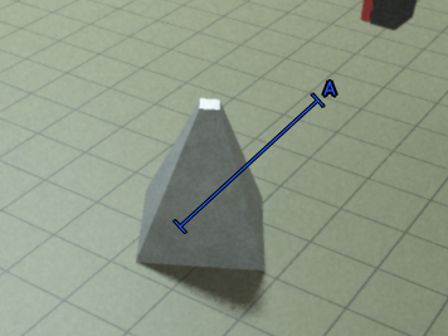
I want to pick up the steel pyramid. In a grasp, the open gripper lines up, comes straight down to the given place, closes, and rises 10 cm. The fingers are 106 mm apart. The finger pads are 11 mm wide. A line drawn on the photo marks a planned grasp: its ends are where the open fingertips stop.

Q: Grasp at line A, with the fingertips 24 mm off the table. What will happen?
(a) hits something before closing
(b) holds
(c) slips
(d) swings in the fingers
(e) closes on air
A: c
